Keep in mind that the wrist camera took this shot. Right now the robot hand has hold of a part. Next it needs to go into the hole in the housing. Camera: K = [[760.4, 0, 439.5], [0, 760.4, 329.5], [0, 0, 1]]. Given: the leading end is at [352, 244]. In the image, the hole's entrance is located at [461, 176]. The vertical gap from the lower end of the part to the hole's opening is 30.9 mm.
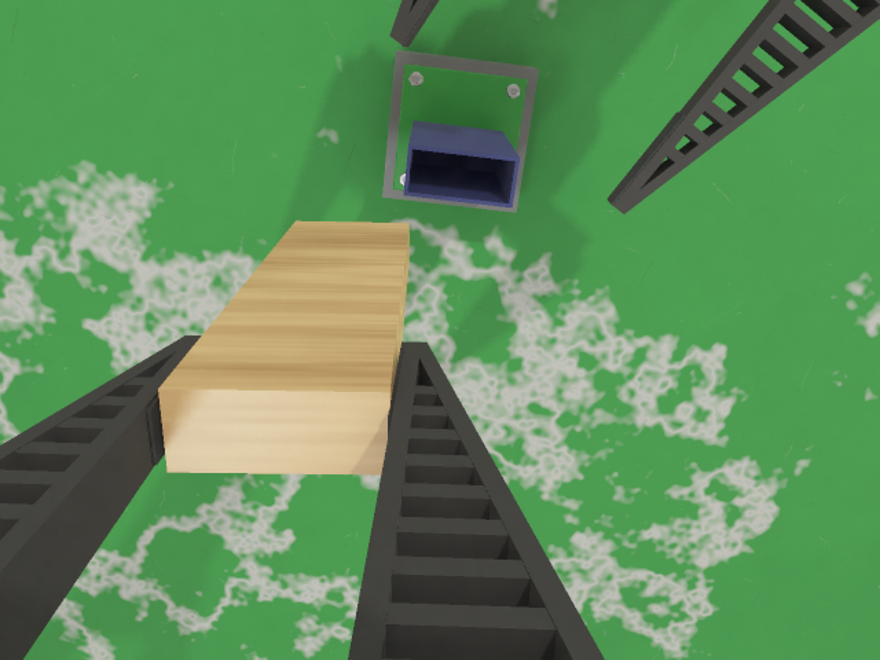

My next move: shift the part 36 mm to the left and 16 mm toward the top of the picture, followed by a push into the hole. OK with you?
Not yet. That move goes the wrong way. Tilt the part's tail end 2° toward the bottom of the picture, pivoting on its leading end. Roll it 5° clockwise, as seen from its tail end. Shift the part 36 mm to the right and 16 mm toward the top of the picture. Then guide it straight in.

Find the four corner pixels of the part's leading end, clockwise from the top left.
[295, 220], [409, 223], [408, 267], [297, 265]

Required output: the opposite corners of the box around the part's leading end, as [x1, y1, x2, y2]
[295, 220, 409, 267]

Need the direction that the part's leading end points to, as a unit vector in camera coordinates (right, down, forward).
[-0.02, -0.33, 0.94]

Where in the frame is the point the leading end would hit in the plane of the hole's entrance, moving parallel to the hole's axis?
[361, 222]

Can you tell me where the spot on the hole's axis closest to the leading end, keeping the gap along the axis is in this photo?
[464, 194]

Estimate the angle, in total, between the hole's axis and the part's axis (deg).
2
